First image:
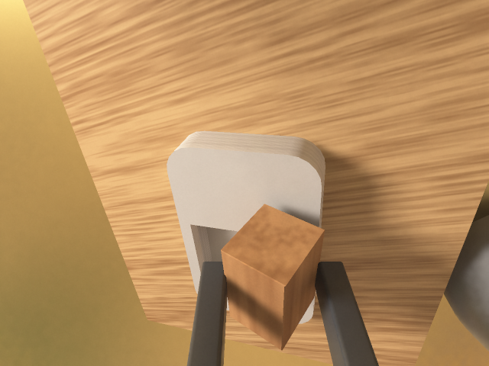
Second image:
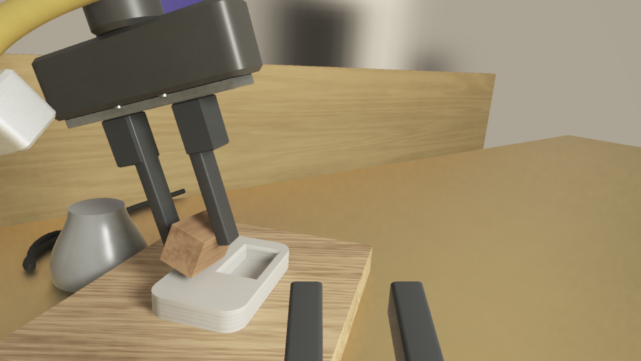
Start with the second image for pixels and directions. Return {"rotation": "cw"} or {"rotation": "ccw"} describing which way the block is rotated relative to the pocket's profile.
{"rotation": "cw"}
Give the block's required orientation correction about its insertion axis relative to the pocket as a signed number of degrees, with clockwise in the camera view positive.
-4°
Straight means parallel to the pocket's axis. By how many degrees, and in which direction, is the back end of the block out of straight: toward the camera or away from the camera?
6°, toward the camera
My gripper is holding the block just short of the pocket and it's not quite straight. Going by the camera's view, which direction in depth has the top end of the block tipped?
Toward the camera
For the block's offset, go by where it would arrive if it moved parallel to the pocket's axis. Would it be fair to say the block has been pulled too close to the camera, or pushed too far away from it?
pulled
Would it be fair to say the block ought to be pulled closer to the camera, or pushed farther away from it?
pushed
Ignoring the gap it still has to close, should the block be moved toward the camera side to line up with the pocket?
No
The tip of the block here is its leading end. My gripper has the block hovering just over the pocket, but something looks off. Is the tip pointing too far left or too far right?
Too far left.
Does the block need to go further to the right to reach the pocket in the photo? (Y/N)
Y
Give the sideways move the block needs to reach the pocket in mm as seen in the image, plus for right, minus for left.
+37.3 mm
